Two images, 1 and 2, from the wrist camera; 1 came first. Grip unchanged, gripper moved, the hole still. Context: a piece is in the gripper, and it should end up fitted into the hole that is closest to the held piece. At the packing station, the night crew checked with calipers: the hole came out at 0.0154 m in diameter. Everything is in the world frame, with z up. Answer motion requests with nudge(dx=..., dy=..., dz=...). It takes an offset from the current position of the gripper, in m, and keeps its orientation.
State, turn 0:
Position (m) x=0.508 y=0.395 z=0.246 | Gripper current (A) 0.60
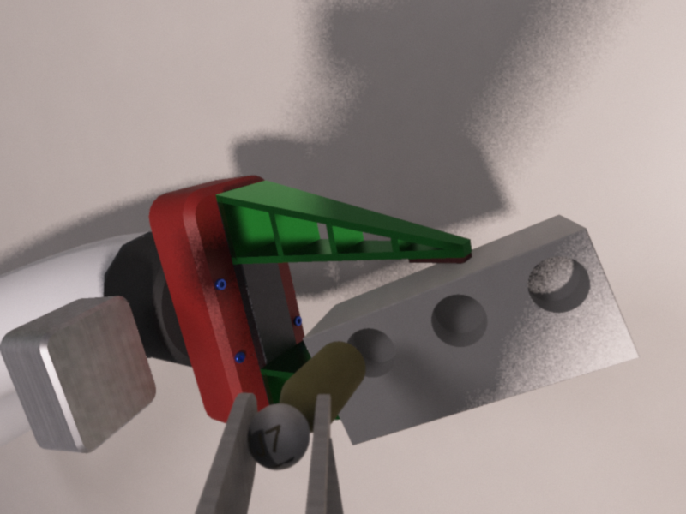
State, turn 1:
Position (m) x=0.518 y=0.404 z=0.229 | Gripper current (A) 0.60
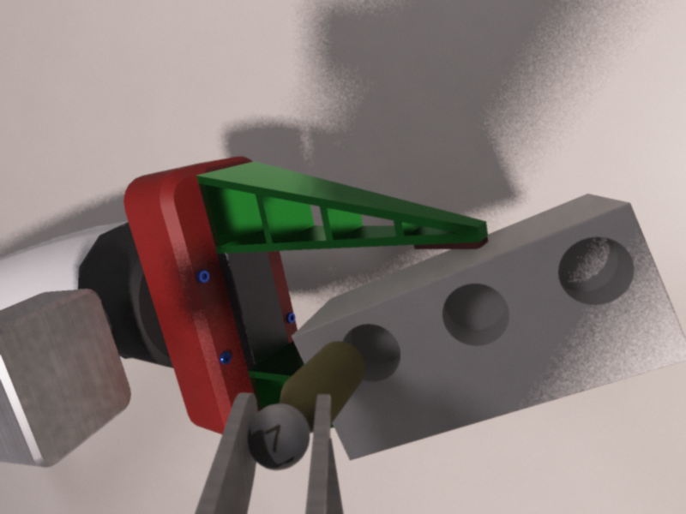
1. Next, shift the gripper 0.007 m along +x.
nudge(dx=0.007, dy=0.000, dz=0.000)
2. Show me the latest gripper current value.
0.60 A
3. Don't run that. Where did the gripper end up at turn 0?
x=0.508 y=0.395 z=0.246
